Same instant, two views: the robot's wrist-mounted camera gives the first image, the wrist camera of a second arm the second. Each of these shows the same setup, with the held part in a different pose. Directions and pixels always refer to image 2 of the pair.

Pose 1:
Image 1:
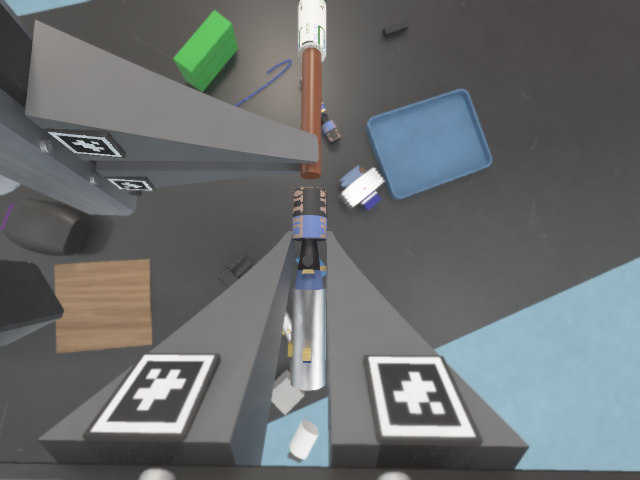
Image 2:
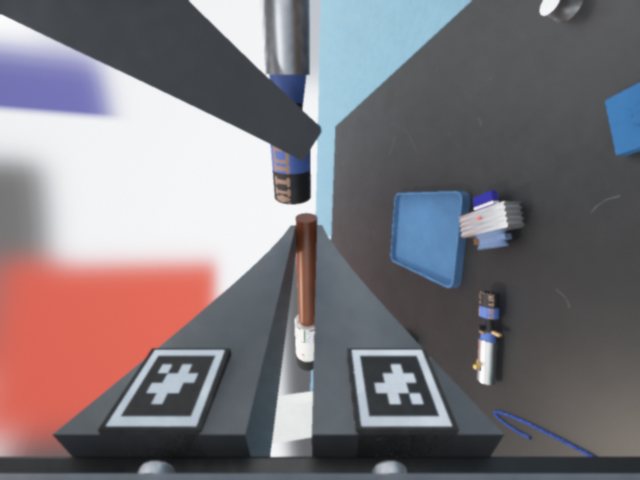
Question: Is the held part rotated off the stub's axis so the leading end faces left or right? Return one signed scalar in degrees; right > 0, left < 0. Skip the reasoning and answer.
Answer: 0.0
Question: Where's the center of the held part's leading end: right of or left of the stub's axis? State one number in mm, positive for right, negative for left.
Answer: -6.1
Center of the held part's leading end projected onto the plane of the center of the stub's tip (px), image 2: (293, 219)
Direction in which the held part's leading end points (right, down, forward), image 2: [-0.01, 0.86, 0.51]

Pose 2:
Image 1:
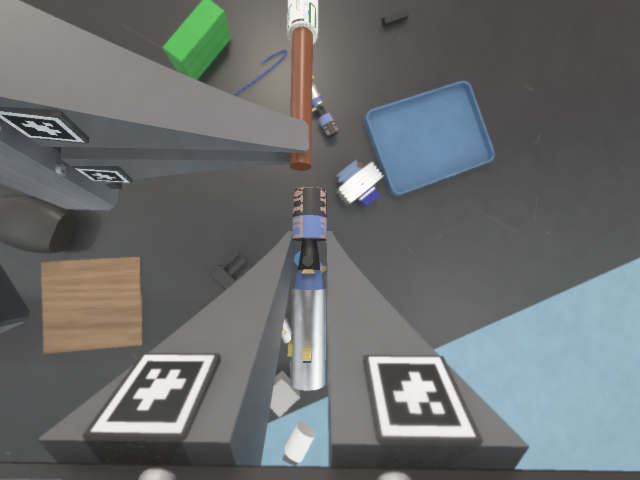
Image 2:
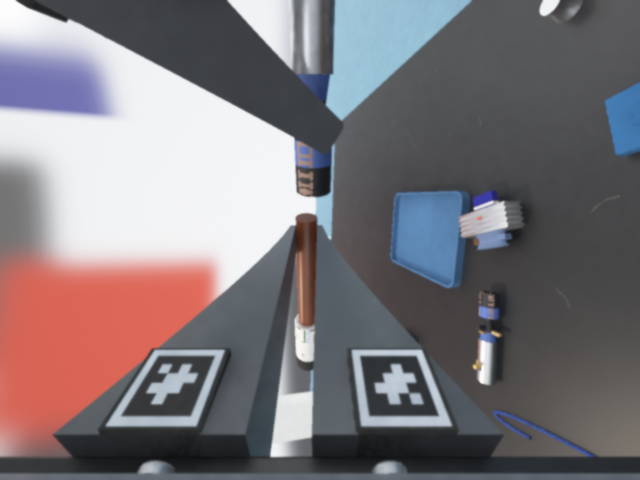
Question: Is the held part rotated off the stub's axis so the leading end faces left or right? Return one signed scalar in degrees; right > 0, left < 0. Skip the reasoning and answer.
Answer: +0.5
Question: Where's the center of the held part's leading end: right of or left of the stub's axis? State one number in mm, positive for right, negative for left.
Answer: +3.6
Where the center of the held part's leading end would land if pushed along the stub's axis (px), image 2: (313, 212)
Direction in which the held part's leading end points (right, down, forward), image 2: [-0.01, 0.86, 0.52]

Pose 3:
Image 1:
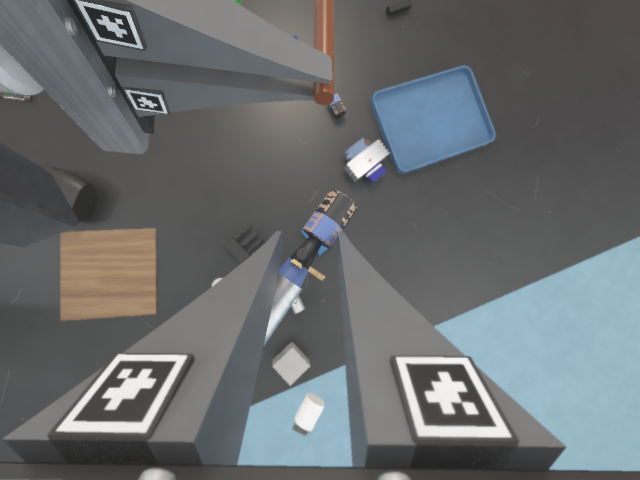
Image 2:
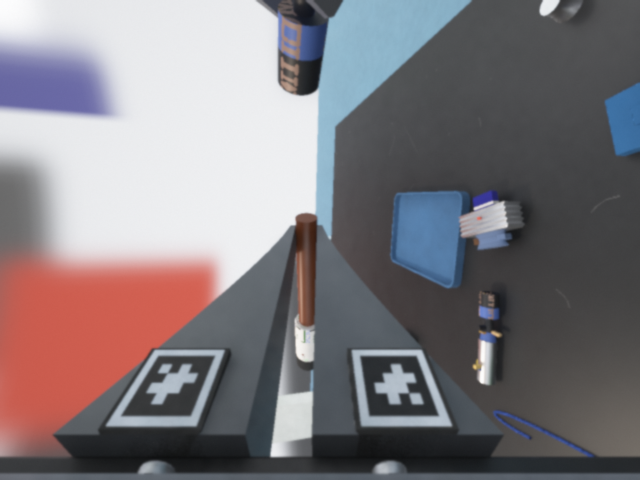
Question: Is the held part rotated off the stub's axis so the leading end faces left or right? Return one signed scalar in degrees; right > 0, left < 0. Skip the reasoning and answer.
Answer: -5.9
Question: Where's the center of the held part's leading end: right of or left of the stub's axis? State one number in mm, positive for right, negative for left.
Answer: -2.4
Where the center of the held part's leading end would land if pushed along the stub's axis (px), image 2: (301, 209)
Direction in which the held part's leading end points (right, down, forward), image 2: [-0.15, 0.43, 0.89]
